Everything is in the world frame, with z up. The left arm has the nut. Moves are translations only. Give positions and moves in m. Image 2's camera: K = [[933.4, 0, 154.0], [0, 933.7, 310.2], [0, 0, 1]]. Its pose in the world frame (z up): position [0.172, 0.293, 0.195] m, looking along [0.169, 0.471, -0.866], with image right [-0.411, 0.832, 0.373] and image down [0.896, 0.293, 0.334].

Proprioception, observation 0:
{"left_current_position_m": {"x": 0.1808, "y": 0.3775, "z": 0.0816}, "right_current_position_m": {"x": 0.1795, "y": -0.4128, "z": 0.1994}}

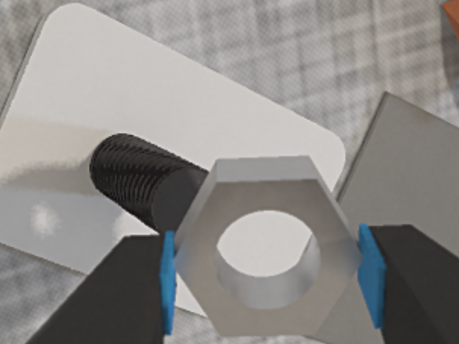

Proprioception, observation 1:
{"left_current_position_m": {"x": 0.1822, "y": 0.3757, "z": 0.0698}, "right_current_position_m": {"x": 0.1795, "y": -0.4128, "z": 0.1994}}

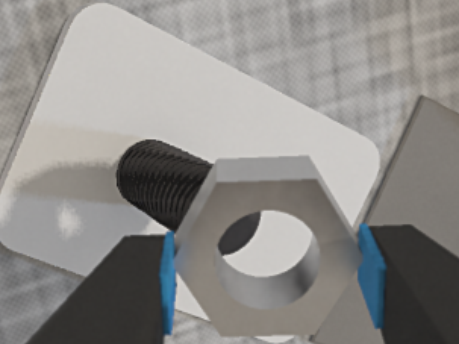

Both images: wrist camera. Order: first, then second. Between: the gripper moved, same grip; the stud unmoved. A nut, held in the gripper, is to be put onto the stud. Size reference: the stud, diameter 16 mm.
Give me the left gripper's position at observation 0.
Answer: {"x": 0.1808, "y": 0.3775, "z": 0.0816}
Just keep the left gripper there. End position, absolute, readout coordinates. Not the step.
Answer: {"x": 0.1822, "y": 0.3757, "z": 0.0698}
